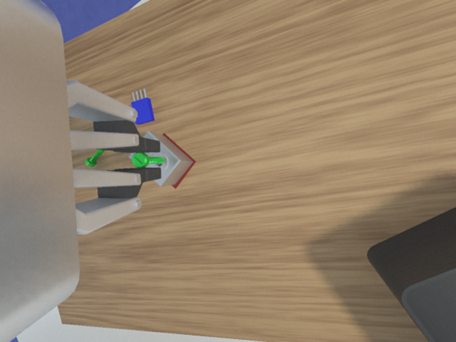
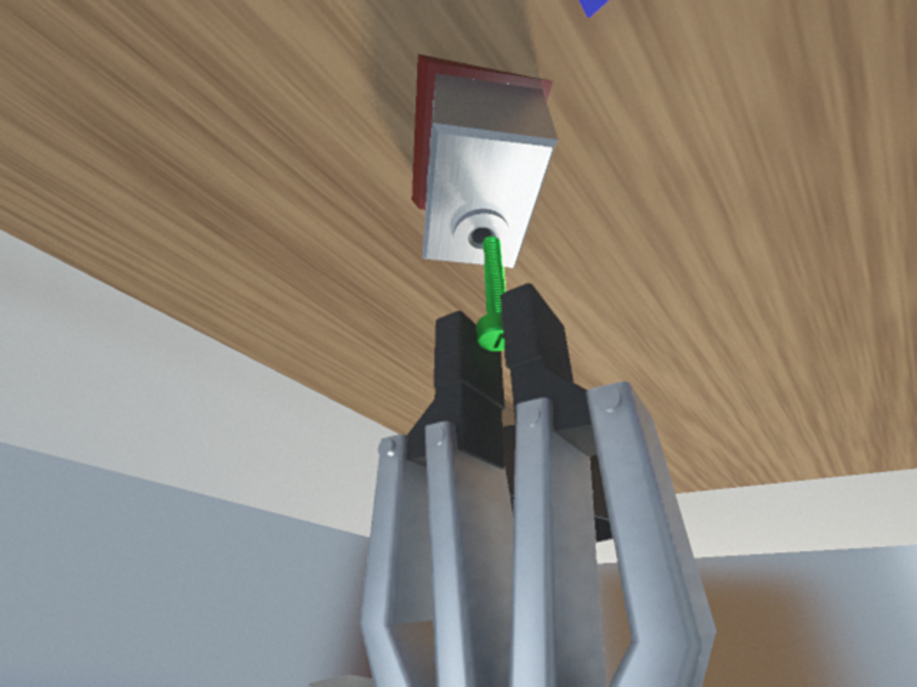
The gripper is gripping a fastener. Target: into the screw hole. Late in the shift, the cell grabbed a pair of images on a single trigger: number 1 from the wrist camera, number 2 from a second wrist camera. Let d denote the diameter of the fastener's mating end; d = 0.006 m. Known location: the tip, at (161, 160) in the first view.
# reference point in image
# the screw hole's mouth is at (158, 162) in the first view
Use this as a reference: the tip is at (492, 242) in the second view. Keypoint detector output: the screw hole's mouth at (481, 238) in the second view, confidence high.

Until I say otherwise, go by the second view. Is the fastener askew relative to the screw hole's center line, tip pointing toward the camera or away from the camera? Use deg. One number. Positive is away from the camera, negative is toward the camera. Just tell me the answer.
-5
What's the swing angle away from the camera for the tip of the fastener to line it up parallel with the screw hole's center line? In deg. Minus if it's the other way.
5
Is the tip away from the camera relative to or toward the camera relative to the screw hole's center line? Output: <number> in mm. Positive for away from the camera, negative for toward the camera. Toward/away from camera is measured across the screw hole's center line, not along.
1.8
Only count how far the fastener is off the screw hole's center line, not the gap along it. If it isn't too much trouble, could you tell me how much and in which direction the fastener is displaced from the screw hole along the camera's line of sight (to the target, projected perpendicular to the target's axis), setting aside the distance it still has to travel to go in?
1.8 mm away from the camera
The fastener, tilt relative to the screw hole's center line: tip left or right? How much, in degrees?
right, 1°
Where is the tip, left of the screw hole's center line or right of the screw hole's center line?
right
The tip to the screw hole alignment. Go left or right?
left
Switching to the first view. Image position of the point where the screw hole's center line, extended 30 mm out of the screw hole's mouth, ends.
(137, 160)
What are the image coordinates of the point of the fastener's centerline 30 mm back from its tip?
(143, 160)
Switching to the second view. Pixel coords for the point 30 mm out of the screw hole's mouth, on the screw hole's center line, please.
(486, 311)
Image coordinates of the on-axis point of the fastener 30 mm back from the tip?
(497, 321)
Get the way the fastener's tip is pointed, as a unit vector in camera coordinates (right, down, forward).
[0.00, -0.86, 0.51]
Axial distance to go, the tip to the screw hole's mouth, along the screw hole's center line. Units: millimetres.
0.4 mm
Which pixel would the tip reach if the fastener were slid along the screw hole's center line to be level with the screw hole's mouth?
(492, 242)
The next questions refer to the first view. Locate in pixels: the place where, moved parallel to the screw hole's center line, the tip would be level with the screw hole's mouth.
(161, 160)
